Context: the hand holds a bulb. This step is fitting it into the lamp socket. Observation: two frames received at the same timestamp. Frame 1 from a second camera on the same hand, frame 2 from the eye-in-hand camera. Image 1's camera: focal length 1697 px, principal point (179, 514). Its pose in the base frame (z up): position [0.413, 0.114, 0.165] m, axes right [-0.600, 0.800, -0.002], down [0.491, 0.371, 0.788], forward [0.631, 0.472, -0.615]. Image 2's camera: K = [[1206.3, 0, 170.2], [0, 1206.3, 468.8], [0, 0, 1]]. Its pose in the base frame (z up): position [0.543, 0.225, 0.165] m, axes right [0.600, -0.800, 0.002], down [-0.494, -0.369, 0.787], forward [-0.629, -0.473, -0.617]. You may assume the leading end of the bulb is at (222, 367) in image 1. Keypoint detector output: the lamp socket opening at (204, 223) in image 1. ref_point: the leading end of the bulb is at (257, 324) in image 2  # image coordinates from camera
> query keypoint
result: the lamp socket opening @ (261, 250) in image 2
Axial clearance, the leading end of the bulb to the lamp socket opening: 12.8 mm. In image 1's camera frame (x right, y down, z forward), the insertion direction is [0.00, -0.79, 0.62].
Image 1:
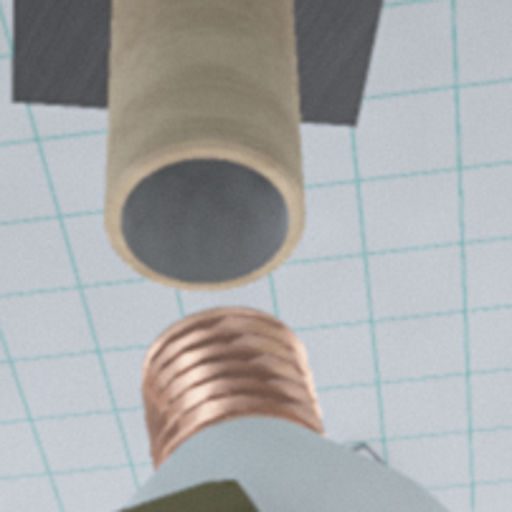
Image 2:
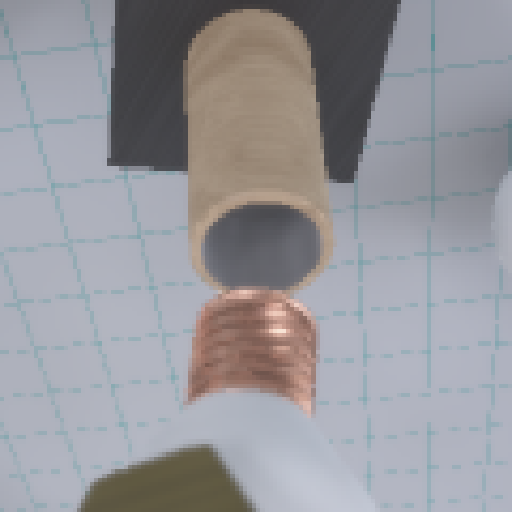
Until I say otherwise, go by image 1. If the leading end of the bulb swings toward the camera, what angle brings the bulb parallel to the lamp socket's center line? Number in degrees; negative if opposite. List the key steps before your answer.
If it were straight, the bulb would be seen about 47° from end-on
It's seen about 41° from end-on
Its back end leans 47 - 41 = 6° toward the camera, so its leading end points away from the camera
Answer: 6

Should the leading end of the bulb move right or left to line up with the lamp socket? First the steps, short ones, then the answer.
Leading end at (222, 367), lamp socket at (204, 223)
Gap along the axis ≈ 12.8 mm
Pushed straight in, it lands at (219, 242)
Its miss has a component of 14.7 px right
Scale that way ≈ 13.39 px/mm
Offset = 14.7 / 13.39 = 1.1 mm
Answer: Left

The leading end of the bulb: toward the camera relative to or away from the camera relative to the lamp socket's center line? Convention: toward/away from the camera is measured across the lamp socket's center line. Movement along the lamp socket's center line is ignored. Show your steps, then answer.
Image 1: leading end at (222, 367), lamp socket at (204, 223)
Image 2: leading end at (257, 324), lamp socket at (261, 250)
Let g be the gap along the axis, d the offset away from image 1's camera, and s the offset to the right in image 1
s ≈ 1.1 mm
In image 1 it looks 10.1 mm out along the axis: 0.67 g + 0.74 d = 10.1
In image 2 it looks 7.0 mm out along the axis: 0.67 g - 0.74 d - 0.07 s = 7.0
Solving: g = 12.8 mm, d = 2.0 mm
Answer: Away

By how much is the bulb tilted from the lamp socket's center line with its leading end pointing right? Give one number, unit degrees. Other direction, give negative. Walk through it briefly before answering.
Leading end at (222, 367)
10 mm back along its center line: (241, 464)
If it were straight, that would be at (224, 476)
The difference has a component of 17.9 px right
At about 15.01 px/mm, that's 17.9 / 15.01 = 1.2 mm
Its back end leans asin(1.2 / 10) = 7° that way, so its leading end points left
Answer: -7
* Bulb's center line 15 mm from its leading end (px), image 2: (244, 456)
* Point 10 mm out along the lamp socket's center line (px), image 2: (266, 318)
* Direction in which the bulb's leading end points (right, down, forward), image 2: [0.11, -0.85, 0.52]
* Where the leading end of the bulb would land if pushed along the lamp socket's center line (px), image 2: (251, 235)
